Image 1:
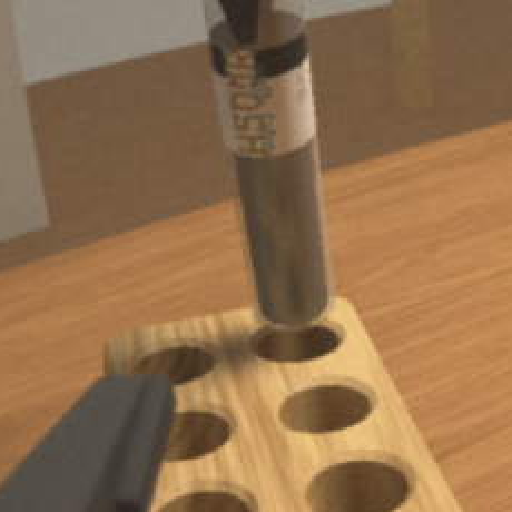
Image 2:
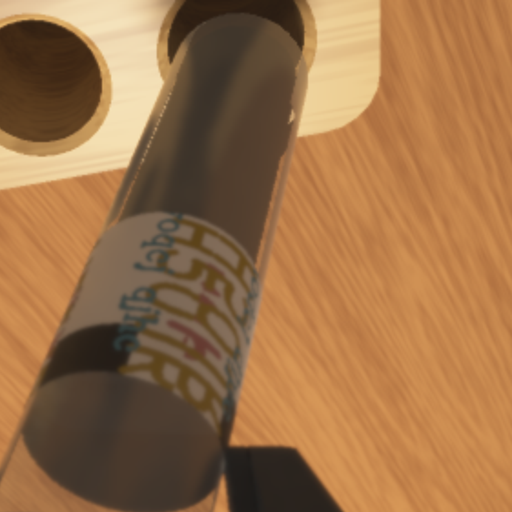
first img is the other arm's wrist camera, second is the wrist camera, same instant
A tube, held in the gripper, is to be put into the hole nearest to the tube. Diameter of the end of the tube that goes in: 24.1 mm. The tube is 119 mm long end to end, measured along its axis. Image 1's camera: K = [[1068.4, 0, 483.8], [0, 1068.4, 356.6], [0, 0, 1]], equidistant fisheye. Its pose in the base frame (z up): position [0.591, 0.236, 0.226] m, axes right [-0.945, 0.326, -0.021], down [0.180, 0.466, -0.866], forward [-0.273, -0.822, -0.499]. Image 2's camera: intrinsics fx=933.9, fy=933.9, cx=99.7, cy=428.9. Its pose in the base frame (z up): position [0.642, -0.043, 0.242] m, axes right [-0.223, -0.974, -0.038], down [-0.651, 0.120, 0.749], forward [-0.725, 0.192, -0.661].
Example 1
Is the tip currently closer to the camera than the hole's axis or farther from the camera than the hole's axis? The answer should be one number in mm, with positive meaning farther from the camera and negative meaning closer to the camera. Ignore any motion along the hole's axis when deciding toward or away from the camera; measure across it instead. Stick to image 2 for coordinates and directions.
0.2
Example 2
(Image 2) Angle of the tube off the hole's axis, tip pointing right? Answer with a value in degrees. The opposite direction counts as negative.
12
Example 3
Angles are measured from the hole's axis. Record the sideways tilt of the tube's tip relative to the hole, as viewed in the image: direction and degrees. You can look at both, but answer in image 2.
Right, 12°
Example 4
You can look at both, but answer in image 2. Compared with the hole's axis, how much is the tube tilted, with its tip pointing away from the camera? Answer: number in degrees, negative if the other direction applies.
3
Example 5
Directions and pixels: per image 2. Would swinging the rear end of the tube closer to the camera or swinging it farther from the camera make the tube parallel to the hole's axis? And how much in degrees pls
3° farther
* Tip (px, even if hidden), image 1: (294, 307)
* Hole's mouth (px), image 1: (297, 338)
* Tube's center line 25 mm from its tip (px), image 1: (284, 238)
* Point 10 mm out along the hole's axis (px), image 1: (294, 308)
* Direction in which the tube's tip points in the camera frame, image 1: [0.00, 0.74, 0.67]
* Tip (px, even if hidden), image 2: (239, 79)
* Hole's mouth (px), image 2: (236, 49)
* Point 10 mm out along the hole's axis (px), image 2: (239, 77)
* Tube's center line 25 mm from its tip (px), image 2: (215, 154)
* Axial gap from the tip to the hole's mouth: 10.3 mm
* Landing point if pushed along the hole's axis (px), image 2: (236, 51)
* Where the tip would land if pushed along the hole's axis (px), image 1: (298, 338)
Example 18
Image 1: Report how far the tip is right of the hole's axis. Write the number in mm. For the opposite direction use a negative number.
0.2
